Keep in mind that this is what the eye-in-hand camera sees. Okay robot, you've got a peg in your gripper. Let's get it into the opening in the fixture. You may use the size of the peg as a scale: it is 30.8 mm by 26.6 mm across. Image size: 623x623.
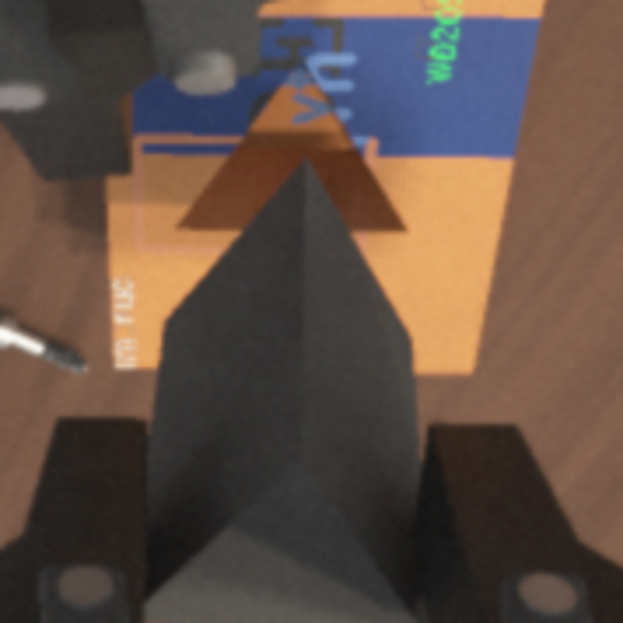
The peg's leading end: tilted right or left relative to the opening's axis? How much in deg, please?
right, 3°

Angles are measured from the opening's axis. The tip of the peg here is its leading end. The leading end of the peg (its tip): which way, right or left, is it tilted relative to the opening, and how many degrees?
Right, 3°

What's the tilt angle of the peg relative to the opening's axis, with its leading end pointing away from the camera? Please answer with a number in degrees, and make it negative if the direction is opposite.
0

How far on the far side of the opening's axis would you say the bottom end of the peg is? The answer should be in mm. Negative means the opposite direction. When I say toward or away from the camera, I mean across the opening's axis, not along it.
-0.7

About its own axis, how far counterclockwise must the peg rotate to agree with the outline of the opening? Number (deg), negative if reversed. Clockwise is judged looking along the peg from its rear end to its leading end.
+2

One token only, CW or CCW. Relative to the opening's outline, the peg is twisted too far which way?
CW
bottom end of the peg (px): (293, 276)
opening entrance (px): (294, 177)
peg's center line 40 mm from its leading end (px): (286, 544)
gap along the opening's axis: 19.7 mm
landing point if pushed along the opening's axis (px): (288, 173)
